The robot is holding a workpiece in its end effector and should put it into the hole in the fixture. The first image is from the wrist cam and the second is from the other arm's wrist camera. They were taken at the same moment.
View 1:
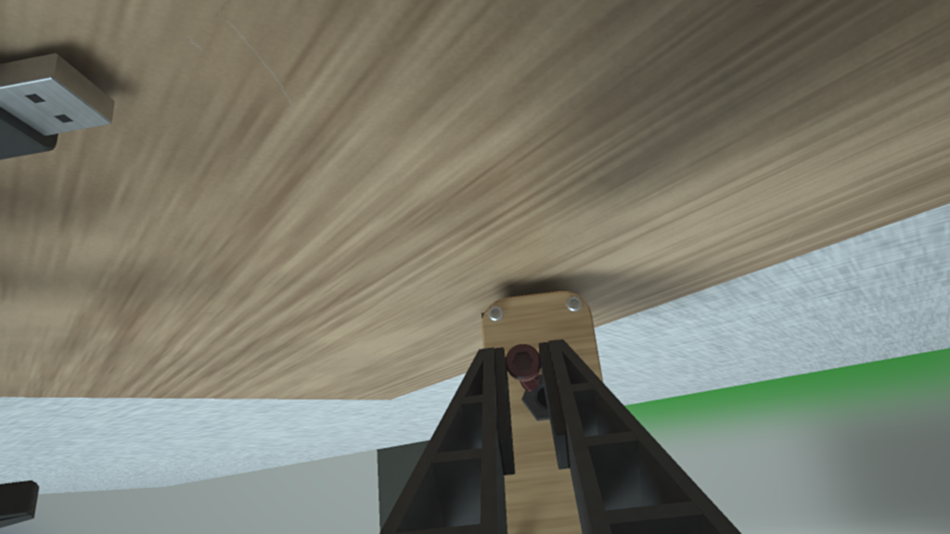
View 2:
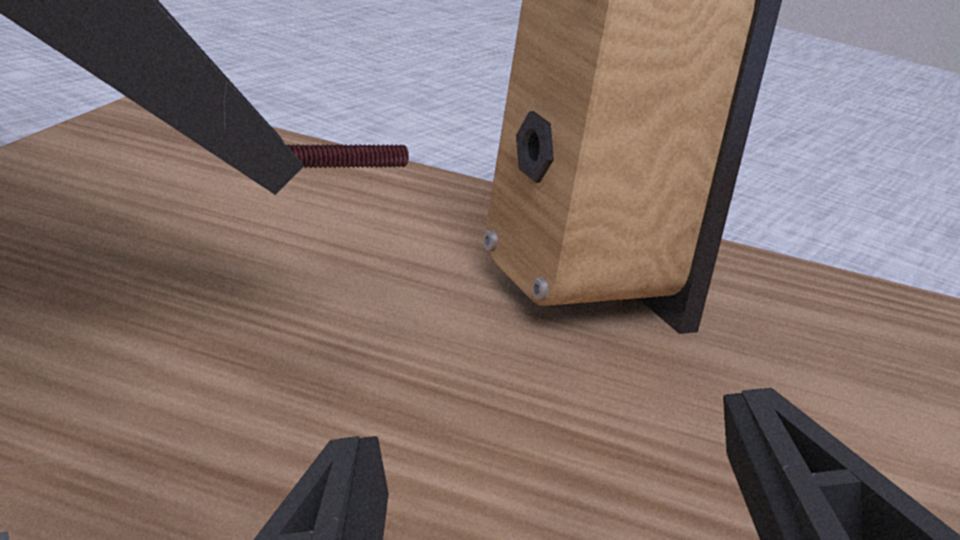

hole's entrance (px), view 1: (547, 396)
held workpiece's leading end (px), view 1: (530, 382)
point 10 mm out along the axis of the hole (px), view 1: (547, 391)
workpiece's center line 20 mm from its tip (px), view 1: (526, 371)
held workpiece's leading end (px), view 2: (404, 155)
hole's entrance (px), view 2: (530, 146)
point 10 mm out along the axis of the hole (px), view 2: (491, 147)
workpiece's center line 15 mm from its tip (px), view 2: (338, 156)
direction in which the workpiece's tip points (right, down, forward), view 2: [0.88, -0.05, 0.48]
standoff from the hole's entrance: 33 mm
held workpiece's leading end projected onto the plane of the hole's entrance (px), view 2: (541, 153)
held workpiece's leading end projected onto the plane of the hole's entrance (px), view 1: (531, 398)
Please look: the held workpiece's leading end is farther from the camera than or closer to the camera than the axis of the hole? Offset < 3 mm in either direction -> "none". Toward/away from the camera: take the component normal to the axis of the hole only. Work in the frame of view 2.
closer
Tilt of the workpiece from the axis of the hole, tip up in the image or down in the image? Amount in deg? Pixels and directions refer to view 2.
0.7 degrees down
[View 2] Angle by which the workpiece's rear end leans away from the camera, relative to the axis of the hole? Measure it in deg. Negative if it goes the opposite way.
-2.5
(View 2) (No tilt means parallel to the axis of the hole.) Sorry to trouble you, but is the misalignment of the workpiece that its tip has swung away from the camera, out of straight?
Yes
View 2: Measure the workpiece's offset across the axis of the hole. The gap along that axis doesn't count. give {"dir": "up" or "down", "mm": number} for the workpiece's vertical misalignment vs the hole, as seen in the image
{"dir": "down", "mm": 2}
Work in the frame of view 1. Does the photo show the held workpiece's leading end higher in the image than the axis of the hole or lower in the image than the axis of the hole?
lower
